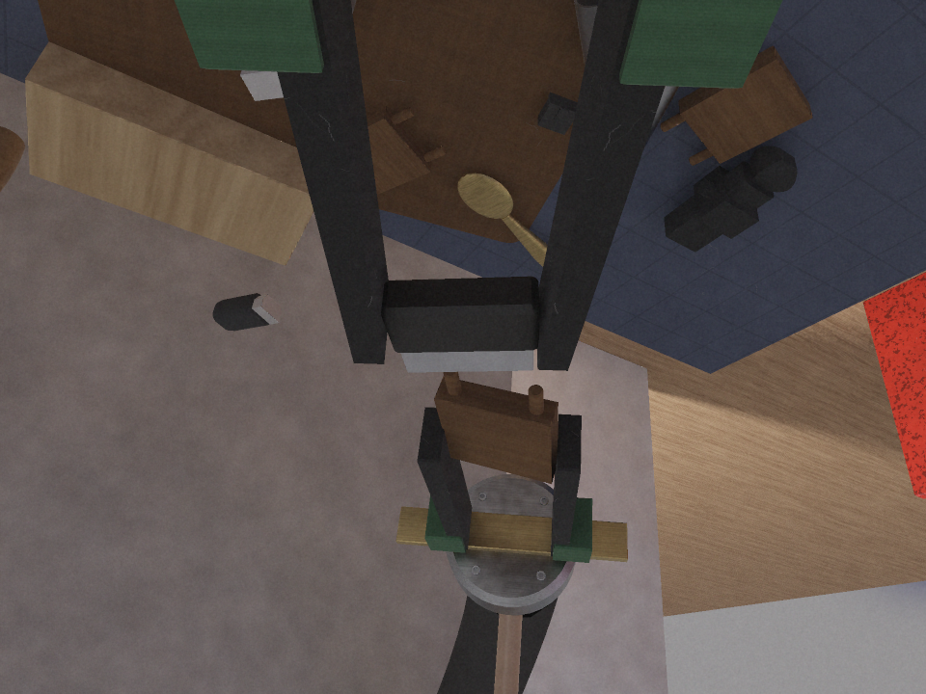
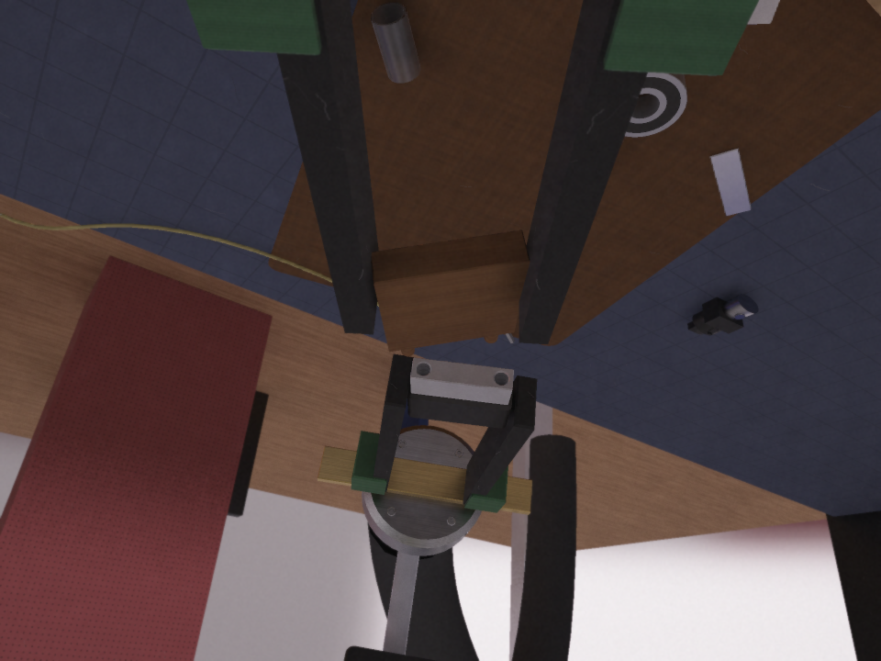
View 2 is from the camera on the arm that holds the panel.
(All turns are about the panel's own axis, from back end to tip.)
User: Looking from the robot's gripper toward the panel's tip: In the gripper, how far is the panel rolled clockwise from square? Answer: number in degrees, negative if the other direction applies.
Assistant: -12

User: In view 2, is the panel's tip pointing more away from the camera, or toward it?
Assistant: Away

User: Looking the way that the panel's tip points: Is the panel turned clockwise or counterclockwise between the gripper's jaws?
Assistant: Counterclockwise

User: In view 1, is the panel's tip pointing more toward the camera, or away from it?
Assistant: Toward
